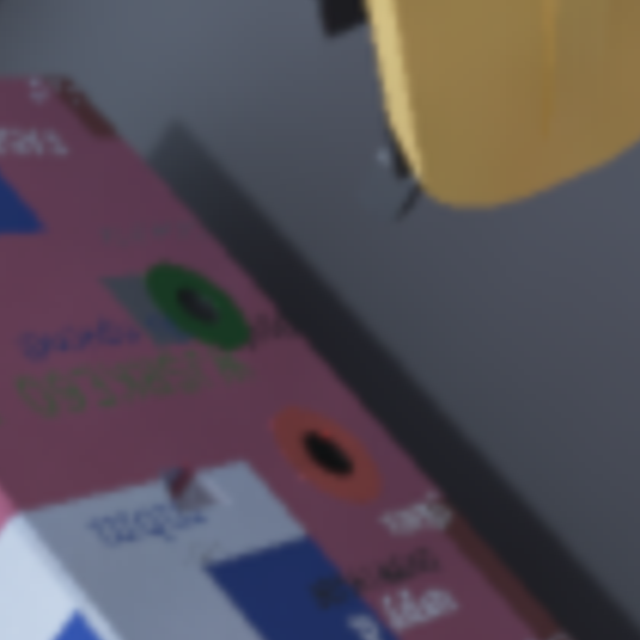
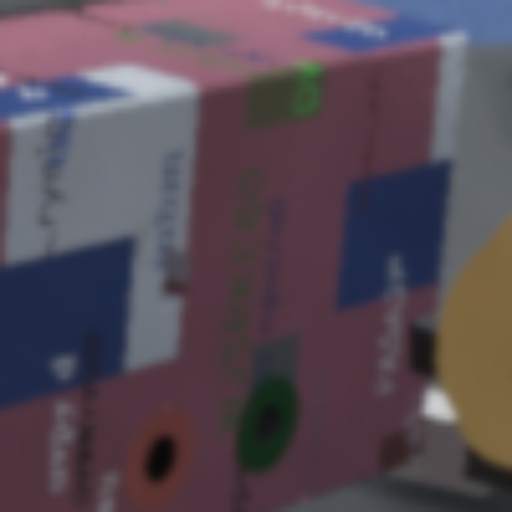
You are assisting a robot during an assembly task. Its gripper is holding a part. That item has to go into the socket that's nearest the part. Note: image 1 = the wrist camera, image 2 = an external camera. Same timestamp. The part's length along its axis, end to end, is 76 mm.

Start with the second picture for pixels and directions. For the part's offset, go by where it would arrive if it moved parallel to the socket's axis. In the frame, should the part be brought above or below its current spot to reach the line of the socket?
Below

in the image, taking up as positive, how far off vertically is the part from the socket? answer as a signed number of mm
+1.2 mm

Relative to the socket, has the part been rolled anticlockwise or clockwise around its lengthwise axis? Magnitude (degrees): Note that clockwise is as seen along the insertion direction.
19 deg anticlockwise

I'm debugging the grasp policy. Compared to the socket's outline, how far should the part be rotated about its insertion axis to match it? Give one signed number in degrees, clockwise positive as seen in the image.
19°

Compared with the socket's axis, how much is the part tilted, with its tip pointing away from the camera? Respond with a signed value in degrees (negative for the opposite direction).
-9

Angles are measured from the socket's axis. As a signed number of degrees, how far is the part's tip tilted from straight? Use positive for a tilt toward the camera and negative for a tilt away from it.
+9°
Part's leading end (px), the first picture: [379, 207]
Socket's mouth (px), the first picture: [189, 487]
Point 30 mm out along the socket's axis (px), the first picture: [429, 167]
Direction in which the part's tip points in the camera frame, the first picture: [-0.51, 0.84, 0.19]
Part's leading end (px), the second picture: [417, 337]
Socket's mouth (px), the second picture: [175, 277]
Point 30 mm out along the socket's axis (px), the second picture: [451, 362]
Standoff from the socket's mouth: 25.8 mm
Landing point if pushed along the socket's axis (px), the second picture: [182, 265]
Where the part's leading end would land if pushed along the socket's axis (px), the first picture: [174, 481]
